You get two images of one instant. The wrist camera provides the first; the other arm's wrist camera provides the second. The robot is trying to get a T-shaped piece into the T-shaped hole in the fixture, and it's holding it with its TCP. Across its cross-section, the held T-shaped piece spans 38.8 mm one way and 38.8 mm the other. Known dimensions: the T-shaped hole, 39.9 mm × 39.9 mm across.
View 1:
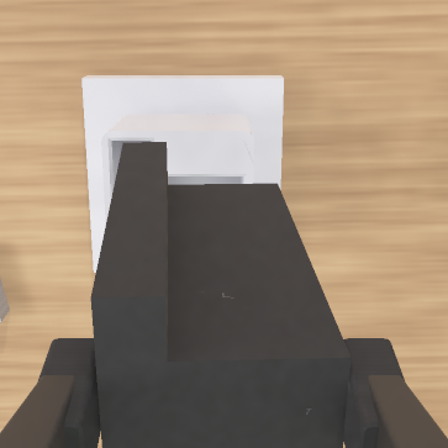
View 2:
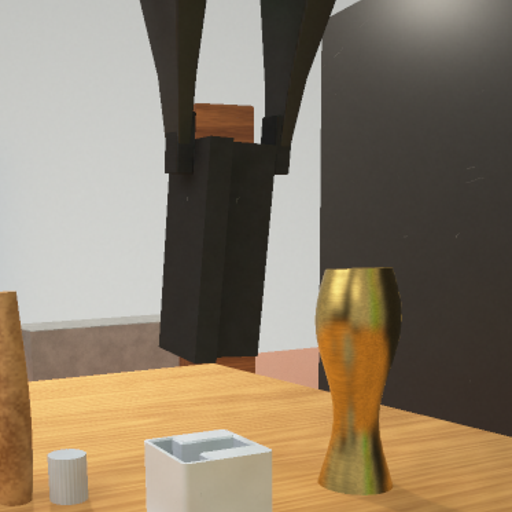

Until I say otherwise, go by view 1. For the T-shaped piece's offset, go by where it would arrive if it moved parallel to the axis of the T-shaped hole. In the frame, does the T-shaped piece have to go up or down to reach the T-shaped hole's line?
It has to go down in the frame.

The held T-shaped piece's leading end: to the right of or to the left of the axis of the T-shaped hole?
Right

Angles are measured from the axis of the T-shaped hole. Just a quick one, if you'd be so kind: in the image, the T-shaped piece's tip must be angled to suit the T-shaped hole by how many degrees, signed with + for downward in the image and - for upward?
+5.1°

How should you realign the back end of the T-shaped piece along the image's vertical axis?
Tilt it up

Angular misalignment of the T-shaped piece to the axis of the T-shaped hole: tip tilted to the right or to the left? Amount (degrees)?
3.1° left

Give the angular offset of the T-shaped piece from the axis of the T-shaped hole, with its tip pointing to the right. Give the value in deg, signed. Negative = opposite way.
-3.1

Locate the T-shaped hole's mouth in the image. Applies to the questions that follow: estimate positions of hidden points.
(178, 207)

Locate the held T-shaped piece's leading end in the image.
(202, 216)

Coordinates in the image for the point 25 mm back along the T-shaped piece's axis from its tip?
(205, 250)

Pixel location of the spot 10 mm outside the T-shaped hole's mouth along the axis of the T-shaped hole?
(177, 214)

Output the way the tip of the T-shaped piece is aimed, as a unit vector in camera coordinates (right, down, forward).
[-0.05, -0.46, 0.88]

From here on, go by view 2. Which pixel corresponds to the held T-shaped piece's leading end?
(212, 353)

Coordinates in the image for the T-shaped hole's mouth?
(205, 445)

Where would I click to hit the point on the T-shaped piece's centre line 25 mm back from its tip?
(216, 301)

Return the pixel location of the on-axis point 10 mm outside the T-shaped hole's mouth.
(205, 424)

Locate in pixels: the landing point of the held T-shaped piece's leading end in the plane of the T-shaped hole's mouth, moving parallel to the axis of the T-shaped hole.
(213, 439)

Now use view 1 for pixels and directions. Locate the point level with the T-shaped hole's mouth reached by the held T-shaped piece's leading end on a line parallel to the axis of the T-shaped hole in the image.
(204, 185)
